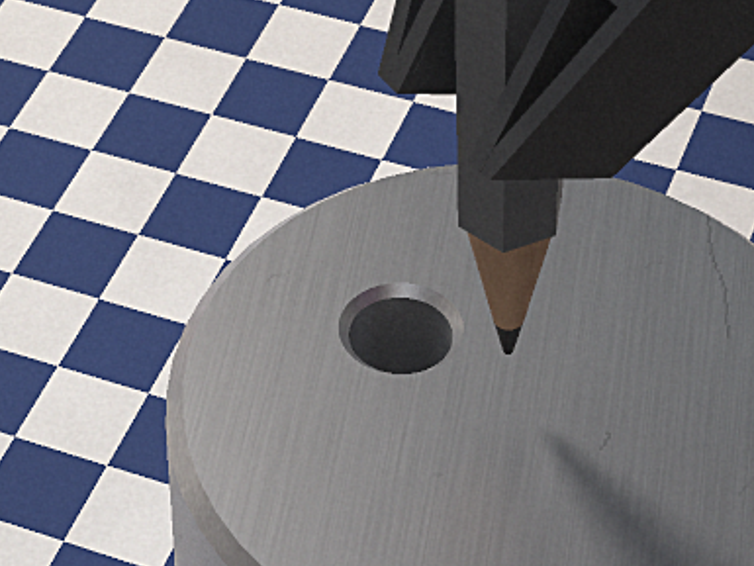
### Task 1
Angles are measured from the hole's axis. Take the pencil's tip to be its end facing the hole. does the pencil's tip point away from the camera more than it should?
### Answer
yes

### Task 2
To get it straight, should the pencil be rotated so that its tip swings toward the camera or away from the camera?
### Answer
Toward the camera

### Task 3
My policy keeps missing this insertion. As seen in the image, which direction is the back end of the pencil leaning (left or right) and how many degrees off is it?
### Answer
Left, 3 degrees

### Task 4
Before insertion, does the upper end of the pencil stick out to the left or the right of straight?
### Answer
left

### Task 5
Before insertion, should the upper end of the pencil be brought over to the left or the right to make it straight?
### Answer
right

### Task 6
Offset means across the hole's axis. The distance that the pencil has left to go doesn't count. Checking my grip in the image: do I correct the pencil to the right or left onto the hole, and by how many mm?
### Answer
Left, 10.7 mm

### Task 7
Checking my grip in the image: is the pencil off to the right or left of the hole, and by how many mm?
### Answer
Right, 10.7 mm

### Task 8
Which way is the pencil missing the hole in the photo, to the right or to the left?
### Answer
It's missing it to the right.

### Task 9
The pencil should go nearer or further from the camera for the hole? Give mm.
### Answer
Further, 7.6 mm.

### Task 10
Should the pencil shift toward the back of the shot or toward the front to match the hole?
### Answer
Toward the back

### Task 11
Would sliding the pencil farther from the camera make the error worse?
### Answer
No
